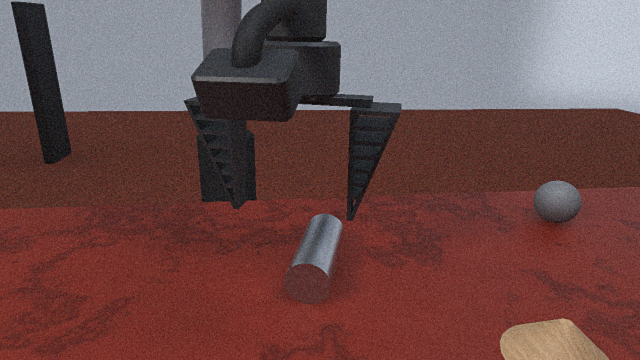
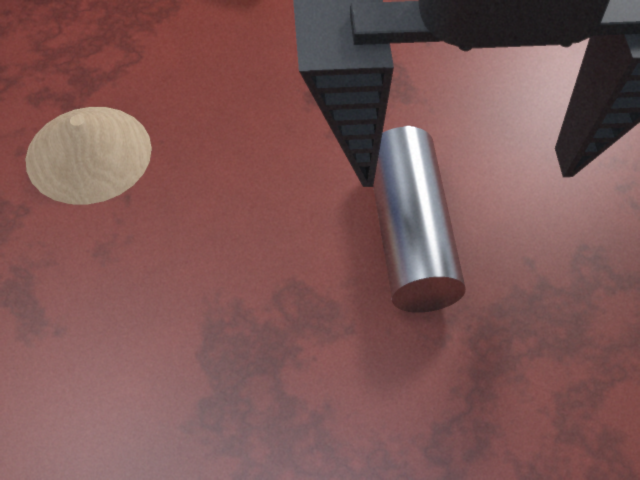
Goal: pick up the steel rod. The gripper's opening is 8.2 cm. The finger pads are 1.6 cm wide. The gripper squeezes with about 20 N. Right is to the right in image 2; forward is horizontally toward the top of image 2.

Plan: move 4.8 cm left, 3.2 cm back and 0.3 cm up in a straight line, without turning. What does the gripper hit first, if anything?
Nothing
